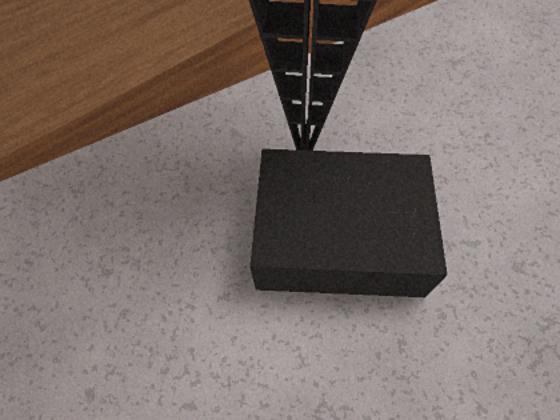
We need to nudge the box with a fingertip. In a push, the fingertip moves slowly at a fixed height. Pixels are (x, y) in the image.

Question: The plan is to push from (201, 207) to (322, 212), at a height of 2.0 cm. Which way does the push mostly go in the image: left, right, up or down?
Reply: right

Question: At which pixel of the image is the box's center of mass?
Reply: (342, 222)

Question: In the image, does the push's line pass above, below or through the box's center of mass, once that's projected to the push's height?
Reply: Through it

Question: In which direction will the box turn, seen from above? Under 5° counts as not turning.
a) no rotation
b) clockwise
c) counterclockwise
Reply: a
